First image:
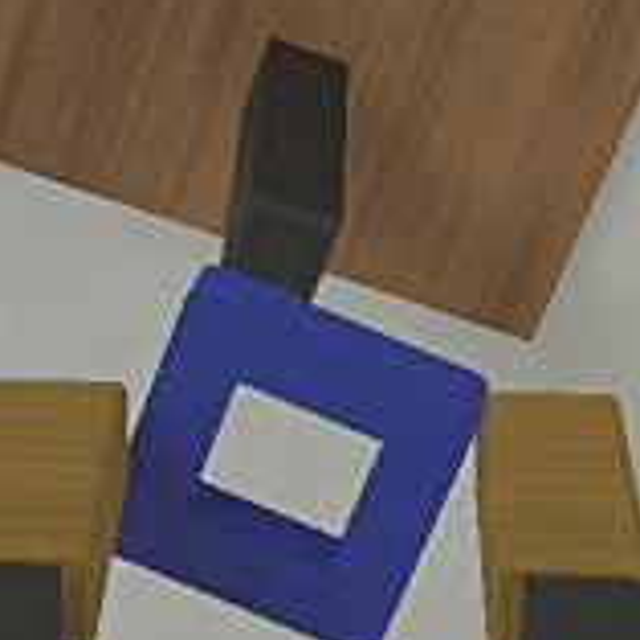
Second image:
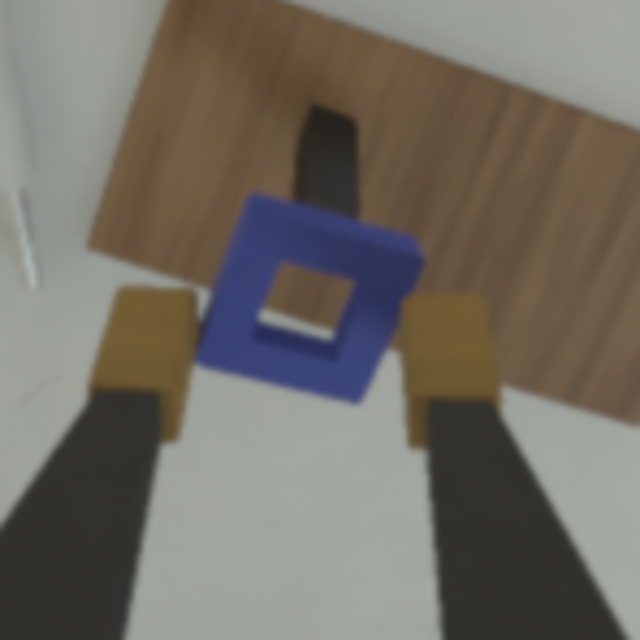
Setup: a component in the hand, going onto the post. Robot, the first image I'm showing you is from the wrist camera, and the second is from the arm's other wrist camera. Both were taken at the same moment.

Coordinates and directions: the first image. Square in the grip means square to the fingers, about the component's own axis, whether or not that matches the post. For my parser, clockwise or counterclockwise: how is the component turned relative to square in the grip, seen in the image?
clockwise

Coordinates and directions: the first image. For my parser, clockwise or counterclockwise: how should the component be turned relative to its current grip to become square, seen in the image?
counterclockwise

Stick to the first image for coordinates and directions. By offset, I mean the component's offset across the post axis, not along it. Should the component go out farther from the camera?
No

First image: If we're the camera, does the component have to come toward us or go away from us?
toward us

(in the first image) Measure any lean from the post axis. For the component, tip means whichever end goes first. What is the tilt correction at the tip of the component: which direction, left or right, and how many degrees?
Left, 8°

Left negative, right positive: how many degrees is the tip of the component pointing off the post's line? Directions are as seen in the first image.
8°

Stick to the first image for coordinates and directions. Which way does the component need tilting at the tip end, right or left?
Left

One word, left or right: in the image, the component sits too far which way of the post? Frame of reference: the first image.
right
